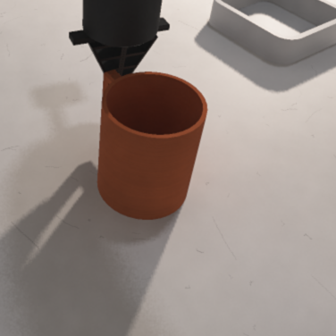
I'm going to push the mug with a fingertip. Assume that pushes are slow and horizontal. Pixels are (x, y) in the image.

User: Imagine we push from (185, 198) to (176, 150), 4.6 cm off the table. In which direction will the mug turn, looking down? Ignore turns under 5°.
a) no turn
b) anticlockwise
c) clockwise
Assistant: b

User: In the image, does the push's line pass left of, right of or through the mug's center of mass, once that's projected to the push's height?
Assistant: Right of it
